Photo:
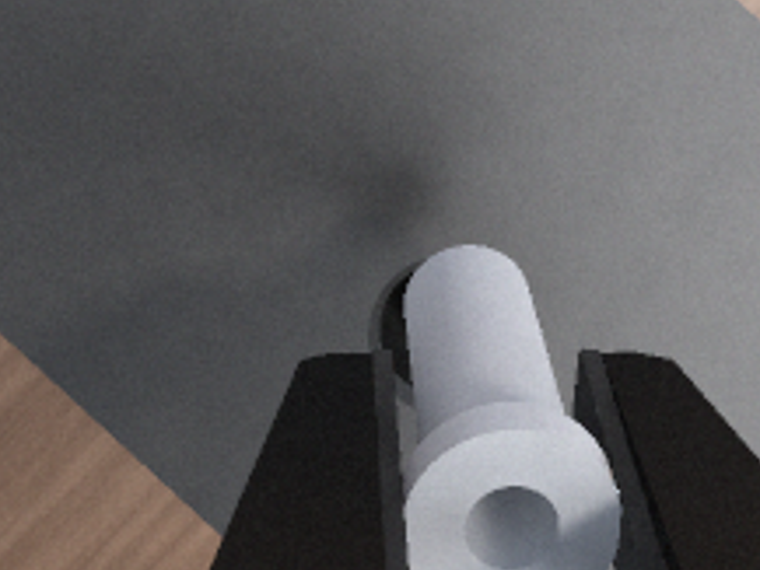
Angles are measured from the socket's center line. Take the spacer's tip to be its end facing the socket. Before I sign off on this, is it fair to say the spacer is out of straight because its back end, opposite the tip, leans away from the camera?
Yes
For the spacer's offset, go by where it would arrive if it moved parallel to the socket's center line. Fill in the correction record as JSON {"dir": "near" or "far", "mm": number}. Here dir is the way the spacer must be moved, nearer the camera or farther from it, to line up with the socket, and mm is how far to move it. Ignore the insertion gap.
{"dir": "far", "mm": 7}
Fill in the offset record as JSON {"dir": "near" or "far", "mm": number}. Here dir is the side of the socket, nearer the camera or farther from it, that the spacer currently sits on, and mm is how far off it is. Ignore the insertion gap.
{"dir": "near", "mm": 7}
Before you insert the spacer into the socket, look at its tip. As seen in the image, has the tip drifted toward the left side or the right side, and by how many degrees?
The right side, 4 degrees
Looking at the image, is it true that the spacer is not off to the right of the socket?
No
